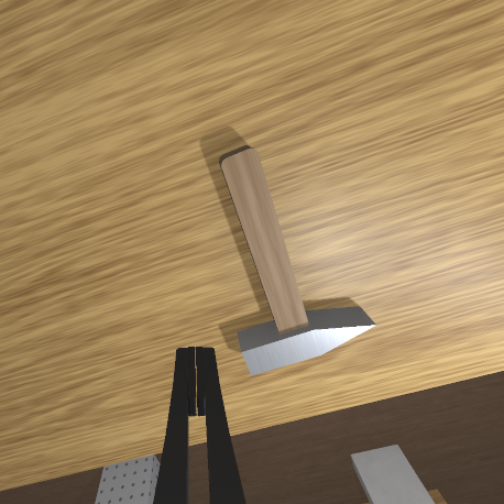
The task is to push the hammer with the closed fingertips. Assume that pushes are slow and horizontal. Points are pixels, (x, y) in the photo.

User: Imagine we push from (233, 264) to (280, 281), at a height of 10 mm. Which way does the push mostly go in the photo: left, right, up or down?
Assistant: right

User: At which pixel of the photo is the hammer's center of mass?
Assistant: (289, 331)

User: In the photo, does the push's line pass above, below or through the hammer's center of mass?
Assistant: Above it

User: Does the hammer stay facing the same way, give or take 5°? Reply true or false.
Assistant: false
